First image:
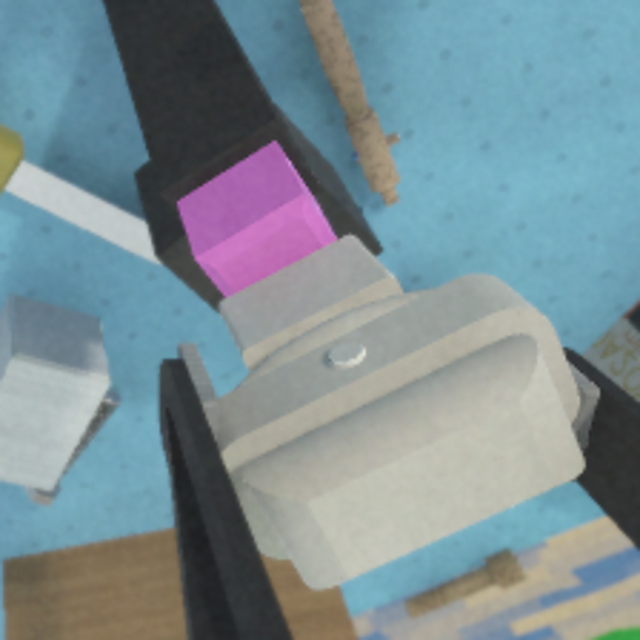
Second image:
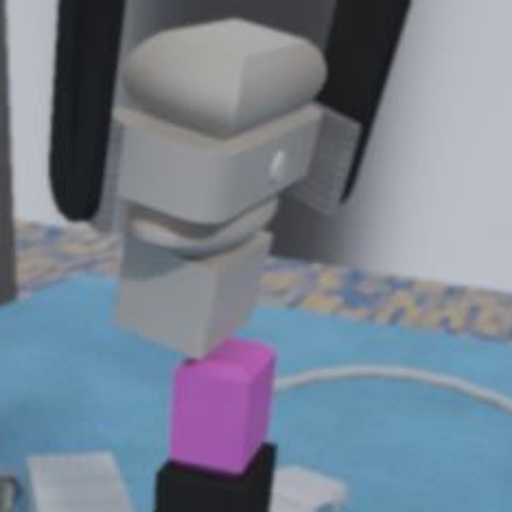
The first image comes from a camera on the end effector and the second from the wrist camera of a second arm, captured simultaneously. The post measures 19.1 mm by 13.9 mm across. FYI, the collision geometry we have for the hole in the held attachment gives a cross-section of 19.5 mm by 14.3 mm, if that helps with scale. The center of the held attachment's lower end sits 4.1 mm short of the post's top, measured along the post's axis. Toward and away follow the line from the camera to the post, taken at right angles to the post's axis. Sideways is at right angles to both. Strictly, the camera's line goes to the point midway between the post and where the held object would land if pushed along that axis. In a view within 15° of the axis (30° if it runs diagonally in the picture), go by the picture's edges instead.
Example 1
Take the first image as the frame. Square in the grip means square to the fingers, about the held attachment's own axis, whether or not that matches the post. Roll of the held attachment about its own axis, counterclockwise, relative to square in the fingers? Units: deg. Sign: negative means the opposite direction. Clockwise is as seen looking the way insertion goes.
29
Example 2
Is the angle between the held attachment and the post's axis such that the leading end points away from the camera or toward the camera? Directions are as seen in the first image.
Away
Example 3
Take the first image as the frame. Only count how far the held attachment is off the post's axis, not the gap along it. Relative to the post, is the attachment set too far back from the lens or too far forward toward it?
Too far back from the lens, 8.4 mm.
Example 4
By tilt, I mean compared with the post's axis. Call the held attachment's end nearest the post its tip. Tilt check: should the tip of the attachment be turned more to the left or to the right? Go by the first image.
right
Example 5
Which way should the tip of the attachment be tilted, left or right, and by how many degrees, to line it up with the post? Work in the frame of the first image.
Right, 5 degrees
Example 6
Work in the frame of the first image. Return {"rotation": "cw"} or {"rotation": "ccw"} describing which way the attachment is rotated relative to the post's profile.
{"rotation": "cw"}
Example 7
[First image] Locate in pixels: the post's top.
[273, 263]
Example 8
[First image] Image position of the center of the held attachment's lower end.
[306, 313]
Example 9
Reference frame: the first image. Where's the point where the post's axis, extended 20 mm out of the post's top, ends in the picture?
[308, 346]
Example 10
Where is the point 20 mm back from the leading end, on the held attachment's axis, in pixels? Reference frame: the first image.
[349, 376]
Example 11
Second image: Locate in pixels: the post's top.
[228, 349]
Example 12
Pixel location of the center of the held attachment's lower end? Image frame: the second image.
[184, 320]
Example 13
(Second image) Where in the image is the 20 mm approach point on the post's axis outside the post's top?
[237, 235]
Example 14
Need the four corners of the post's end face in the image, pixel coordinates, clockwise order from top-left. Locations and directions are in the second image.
[188, 357], [215, 334], [265, 342], [242, 366]
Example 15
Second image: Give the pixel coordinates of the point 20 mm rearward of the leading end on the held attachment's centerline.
[205, 212]
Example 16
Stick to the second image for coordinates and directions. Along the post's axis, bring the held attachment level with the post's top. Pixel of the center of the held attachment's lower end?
[183, 342]
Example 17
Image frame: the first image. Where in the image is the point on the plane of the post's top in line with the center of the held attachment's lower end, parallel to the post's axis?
[299, 297]
